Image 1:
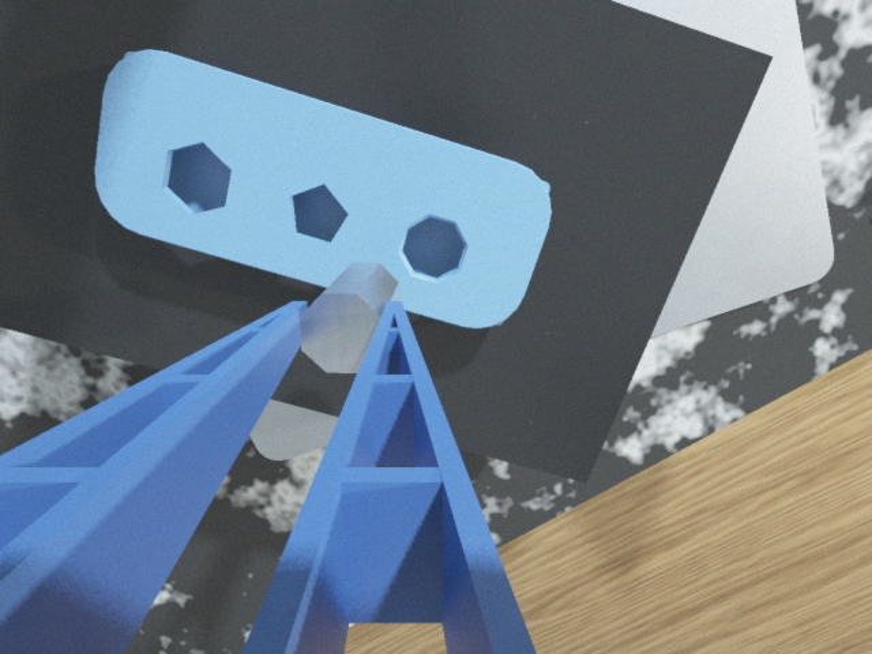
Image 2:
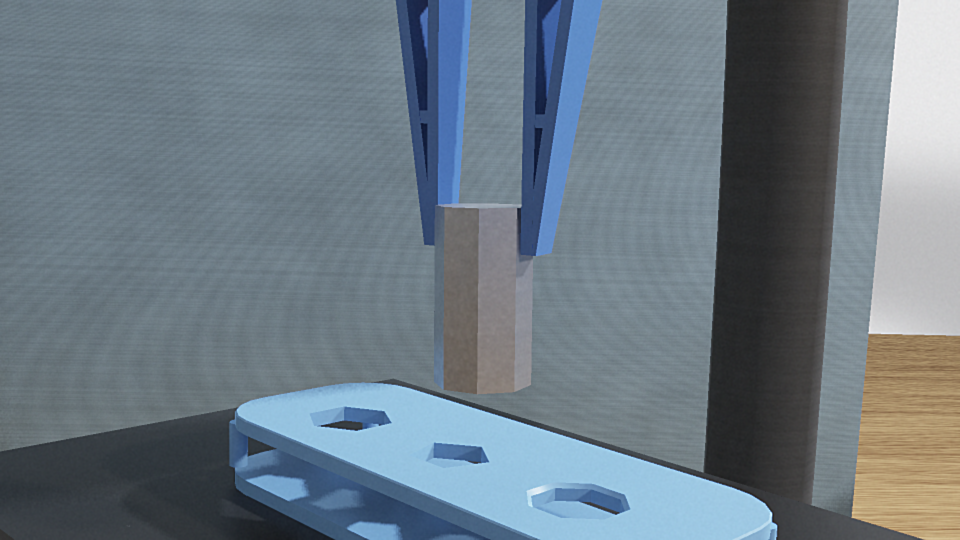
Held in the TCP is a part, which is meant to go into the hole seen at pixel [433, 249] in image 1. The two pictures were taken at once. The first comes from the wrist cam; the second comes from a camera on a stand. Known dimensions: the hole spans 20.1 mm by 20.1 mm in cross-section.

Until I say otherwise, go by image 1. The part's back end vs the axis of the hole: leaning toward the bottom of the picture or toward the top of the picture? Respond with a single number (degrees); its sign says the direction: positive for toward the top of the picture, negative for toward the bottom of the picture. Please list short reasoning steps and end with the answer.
Leading end at (366, 294)
30 mm back along its center line: (348, 323)
If it were straight, that would be at (352, 324)
The difference has a component of 1.0 px toward the top of the picture
At about 3.81 px/mm, that's 1.0 / 3.81 = 0.3 mm
Its back end leans asin(0.3 / 30) = 1° that way, so its leading end points toward the bottom of the picture
=> 1
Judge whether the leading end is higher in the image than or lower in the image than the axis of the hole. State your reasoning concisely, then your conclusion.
Leading end at (366, 294), hole at (433, 249)
Gap along the axis ≈ 25.2 mm
Pushed straight in, it lands at (375, 276)
Its miss has a component of 27.1 px toward the bottom of the picture
Scale that way ≈ 2.89 px/mm
Offset = 27.1 / 2.89 = 9.4 mm
=> lower
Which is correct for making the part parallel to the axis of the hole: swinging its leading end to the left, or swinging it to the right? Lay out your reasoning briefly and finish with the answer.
Leading end at (366, 294)
30 mm back along its center line: (348, 323)
If it were straight, that would be at (352, 324)
The difference has a component of 4.5 px to the left
At about 3.99 px/mm, that's 4.5 / 3.99 = 1.1 mm
Its back end leans asin(1.1 / 30) = 2° that way, so its leading end points to the right
=> left
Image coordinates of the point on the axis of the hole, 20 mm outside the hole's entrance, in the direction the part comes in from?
(432, 260)
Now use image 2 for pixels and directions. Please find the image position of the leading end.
(482, 383)
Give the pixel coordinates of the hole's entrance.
(577, 499)
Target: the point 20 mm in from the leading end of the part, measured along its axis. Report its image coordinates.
(483, 292)
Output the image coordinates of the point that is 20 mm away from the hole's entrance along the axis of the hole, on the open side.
(582, 411)
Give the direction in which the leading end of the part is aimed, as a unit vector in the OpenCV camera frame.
[-0.01, 0.99, 0.11]
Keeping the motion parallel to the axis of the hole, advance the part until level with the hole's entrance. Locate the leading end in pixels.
(477, 494)
